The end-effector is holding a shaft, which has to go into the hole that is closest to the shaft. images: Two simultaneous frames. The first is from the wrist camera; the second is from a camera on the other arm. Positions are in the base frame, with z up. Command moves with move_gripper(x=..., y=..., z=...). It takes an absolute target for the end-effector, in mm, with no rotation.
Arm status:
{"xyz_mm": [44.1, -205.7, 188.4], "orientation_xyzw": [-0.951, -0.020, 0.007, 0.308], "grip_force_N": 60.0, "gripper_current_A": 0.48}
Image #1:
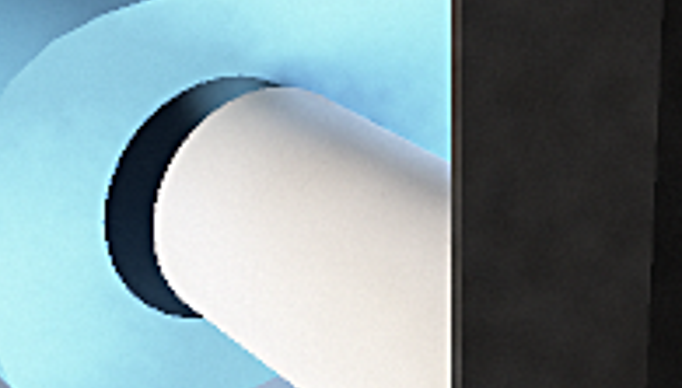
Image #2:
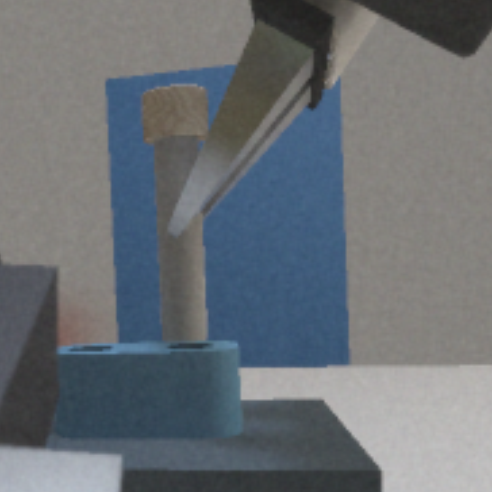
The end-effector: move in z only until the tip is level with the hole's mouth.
move_gripper(x=44.1, y=-205.7, z=186.0)

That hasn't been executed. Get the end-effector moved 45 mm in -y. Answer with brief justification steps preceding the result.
Now at [44.1, -205.7, 188.4]
Move by [0.0, -45.0, 0.0]
x: 44.1 + 0.0 = 44.1
y: -205.7 - 45.0 = -250.7
z: 188.4 + 0.0 = 188.4
So: move_gripper(x=44.1, y=-250.7, z=188.4)
